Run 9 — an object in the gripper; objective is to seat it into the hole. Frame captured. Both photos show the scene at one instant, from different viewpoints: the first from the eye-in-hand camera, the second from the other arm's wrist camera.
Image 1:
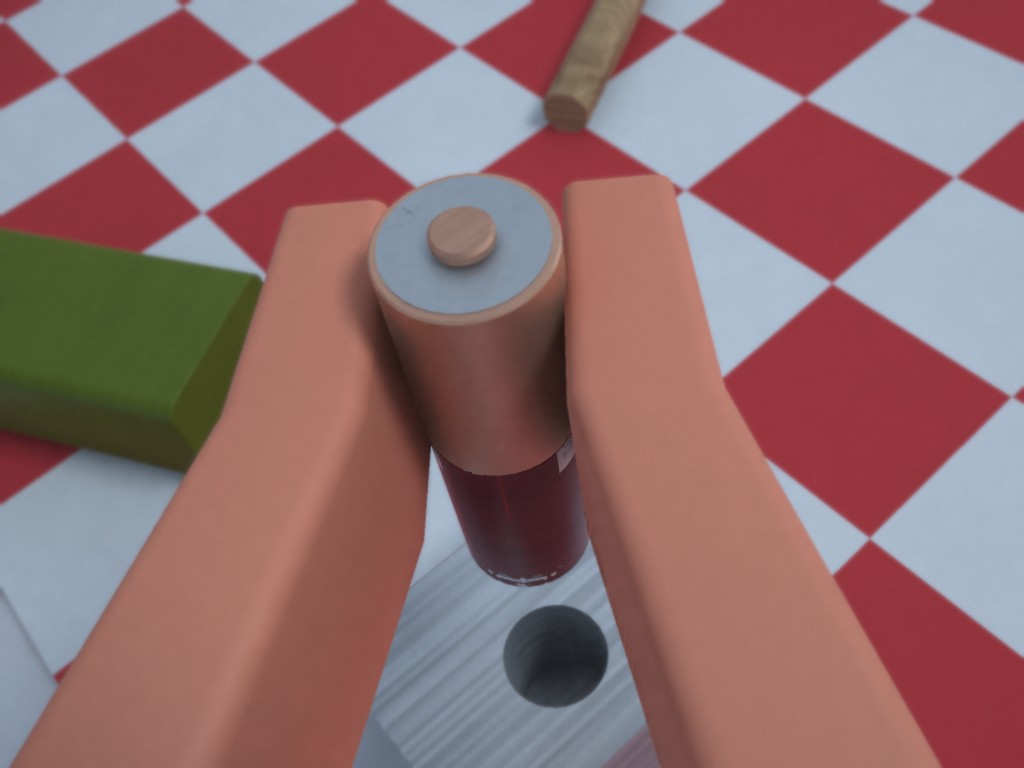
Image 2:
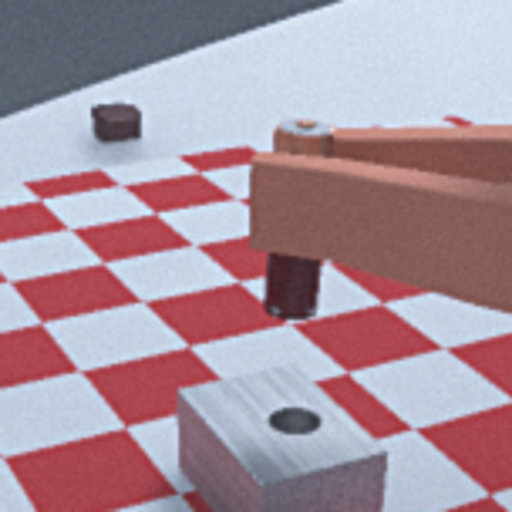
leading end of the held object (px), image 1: (528, 528)
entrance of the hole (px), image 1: (555, 654)
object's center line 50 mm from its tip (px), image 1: (462, 241)
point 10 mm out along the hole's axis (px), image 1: (547, 627)
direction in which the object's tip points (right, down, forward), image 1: [0.11, 0.53, 0.84]
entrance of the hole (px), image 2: (295, 421)
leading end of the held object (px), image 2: (290, 309)
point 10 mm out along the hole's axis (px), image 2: (296, 389)
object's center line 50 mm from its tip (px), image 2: (305, 126)
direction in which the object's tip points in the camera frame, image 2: [-0.02, 0.87, 0.49]
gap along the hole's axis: 33 mm
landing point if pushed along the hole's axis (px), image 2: (286, 419)
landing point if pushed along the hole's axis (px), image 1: (556, 637)
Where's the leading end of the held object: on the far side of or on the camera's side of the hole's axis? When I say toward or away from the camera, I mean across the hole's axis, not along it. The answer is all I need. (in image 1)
far side
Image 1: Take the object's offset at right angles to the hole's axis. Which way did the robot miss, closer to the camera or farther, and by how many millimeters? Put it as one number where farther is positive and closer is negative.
+2 mm
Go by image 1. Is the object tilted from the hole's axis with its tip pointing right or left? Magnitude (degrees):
left, 1°
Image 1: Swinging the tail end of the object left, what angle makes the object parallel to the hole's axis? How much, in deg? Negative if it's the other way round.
+1
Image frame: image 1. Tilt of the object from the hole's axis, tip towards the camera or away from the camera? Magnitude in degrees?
away, 3°
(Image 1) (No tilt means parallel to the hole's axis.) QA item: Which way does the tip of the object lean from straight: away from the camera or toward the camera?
The tip leans 3° away from the camera.
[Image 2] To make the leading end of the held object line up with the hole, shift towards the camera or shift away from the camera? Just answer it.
towards
